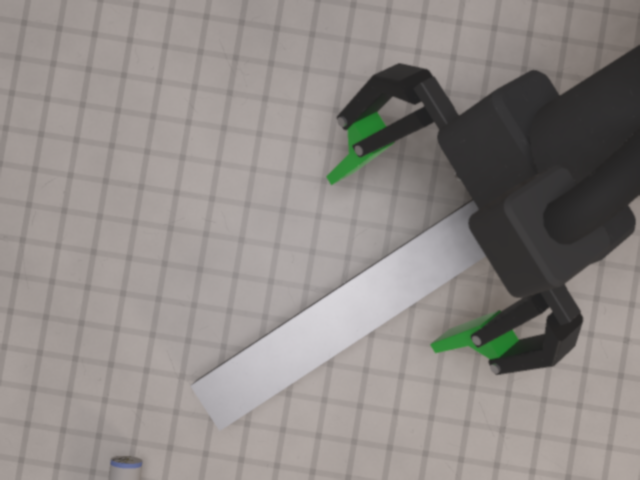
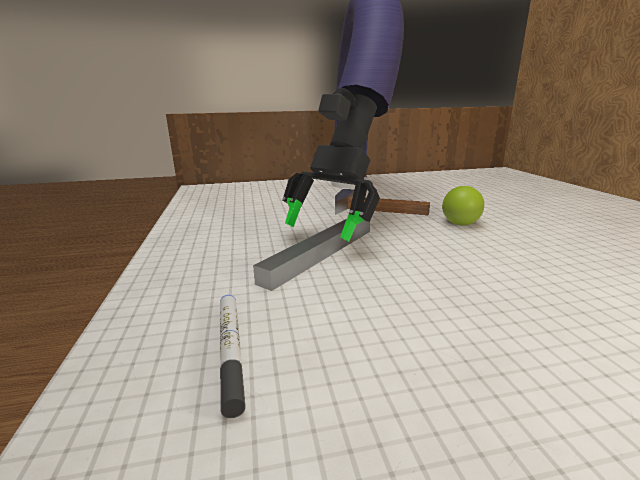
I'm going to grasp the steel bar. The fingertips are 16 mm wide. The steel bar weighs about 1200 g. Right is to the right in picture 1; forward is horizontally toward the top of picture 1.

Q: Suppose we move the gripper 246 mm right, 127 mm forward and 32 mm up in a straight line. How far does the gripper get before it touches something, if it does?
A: All the way
